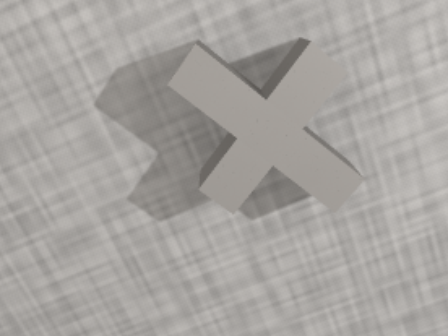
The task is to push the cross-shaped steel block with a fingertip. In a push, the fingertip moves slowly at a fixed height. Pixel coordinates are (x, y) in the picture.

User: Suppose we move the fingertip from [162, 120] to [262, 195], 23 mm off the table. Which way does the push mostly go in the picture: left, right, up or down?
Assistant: right

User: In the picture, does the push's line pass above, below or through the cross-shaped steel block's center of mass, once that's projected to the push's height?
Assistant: Below it

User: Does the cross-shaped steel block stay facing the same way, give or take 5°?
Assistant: No.
